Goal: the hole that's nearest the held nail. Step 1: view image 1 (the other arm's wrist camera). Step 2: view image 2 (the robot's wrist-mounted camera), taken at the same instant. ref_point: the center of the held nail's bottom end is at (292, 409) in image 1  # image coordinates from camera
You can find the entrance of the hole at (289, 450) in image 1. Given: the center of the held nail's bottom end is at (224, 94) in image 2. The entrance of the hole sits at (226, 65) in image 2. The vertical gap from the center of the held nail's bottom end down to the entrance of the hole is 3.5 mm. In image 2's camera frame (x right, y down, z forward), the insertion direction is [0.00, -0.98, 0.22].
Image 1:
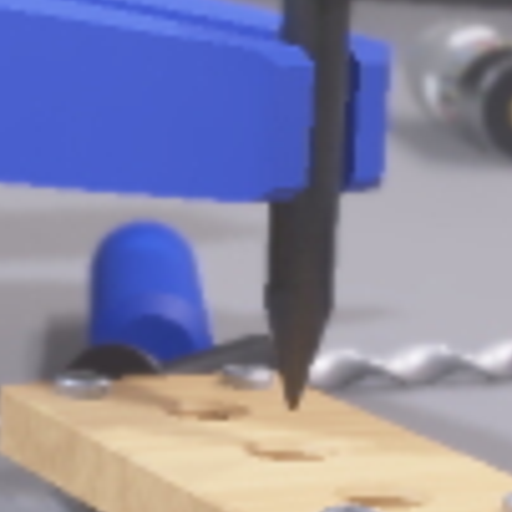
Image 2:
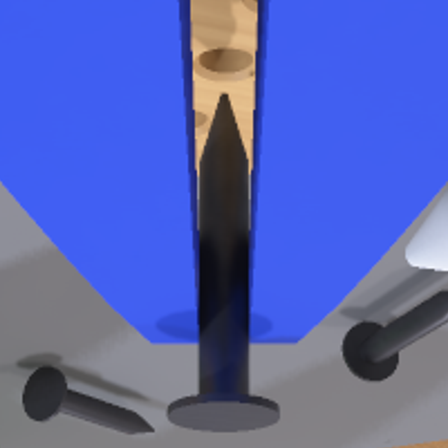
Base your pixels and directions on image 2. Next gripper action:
It's lined up and straight, so slide it straight in.
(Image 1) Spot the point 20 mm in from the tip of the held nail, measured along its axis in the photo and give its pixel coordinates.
(306, 166)
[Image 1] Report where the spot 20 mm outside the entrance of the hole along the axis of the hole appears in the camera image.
(303, 208)
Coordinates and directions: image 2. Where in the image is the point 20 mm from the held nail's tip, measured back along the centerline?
(224, 257)
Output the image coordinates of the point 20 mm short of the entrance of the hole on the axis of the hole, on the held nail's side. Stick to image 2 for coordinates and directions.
(226, 226)
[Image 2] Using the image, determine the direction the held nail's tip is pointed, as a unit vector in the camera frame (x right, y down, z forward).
[0.00, -0.98, 0.22]
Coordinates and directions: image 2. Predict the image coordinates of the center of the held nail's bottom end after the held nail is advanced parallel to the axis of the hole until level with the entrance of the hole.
(224, 66)
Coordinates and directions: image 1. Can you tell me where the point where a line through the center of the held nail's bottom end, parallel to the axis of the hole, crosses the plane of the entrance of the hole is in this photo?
(289, 451)
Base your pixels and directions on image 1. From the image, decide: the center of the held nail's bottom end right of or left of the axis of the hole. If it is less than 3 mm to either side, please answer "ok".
ok
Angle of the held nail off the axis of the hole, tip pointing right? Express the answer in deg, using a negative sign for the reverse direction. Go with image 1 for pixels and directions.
0
